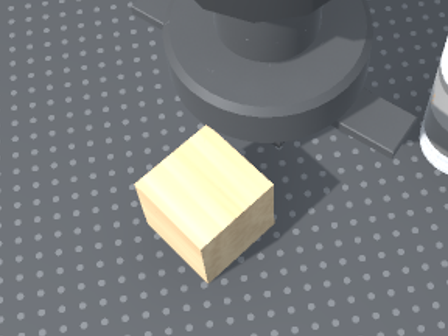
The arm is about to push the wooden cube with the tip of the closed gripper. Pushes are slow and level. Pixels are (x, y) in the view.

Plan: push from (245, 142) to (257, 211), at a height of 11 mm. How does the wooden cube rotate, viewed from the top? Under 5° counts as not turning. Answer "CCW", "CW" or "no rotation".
CW
